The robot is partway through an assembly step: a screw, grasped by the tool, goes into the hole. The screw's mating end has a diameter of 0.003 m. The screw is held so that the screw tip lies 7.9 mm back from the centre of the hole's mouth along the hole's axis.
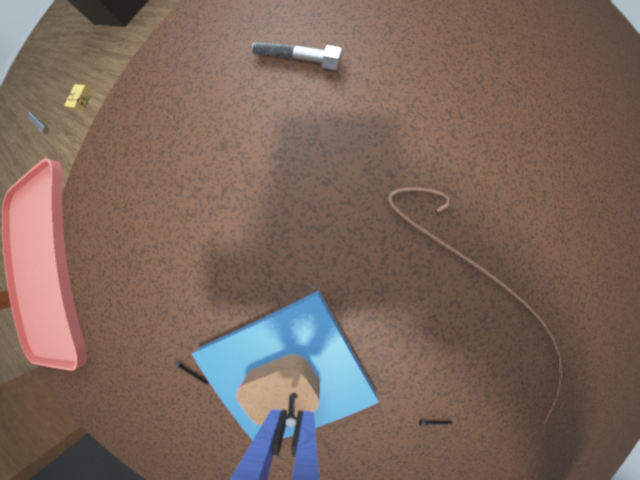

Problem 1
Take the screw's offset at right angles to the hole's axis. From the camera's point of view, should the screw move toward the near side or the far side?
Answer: Toward the far side.

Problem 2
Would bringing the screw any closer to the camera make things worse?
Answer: Yes

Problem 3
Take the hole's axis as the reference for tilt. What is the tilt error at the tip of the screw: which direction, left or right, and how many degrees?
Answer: Left, 5°

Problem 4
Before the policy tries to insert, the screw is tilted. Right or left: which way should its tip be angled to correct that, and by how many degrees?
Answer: Right, 5 degrees

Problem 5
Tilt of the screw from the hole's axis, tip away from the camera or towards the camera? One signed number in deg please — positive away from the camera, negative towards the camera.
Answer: 9

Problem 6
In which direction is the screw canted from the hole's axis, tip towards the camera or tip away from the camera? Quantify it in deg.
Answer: away, 9°
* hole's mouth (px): [293, 396]
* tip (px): [291, 396]
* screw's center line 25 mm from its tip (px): [291, 420]
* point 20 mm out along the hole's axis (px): [288, 417]
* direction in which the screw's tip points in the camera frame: [-0.12, 0.12, 0.99]
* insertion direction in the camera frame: [0.01, -0.01, 1.00]
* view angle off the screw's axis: 25°
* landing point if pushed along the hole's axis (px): [293, 388]
